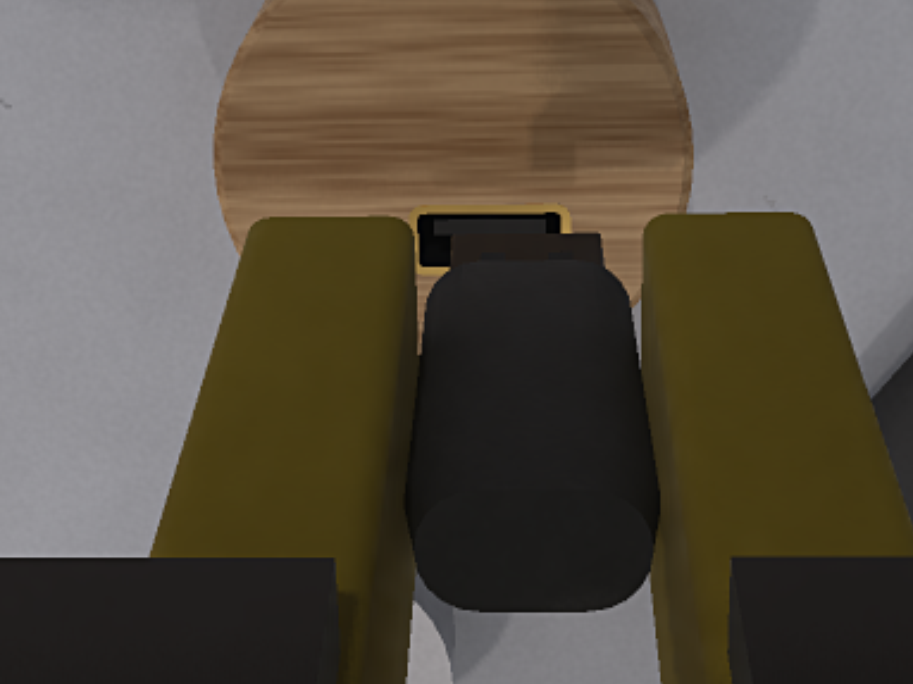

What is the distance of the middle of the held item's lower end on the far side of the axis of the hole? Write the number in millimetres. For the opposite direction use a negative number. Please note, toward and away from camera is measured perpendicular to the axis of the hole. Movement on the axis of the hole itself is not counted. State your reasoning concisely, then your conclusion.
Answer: Tip at (526, 258), hole at (489, 239)
Gap along the axis ≈ 9.5 mm
Pushed straight in, it lands at (526, 220)
Its miss has a component of 19.9 px to the near side
Scale that way ≈ 11.01 px/mm
Offset = 19.9 / 11.01 = 1.8 mm
Final answer: -1.8
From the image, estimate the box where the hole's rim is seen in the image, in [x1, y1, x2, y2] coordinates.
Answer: [417, 212, 561, 266]
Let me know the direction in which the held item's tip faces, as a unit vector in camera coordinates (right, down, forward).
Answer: [0.04, -0.30, 0.95]
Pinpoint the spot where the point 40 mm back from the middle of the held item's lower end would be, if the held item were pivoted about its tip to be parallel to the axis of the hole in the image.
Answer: (528, 478)
